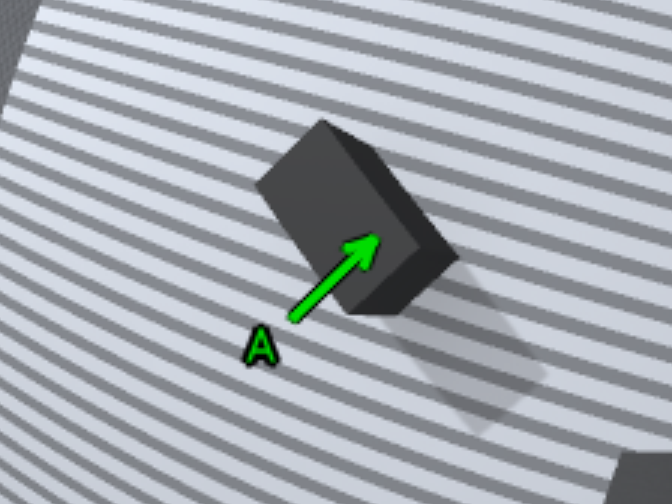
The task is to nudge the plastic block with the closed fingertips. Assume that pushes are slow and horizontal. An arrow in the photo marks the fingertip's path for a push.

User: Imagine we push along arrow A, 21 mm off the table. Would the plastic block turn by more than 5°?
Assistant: Yes
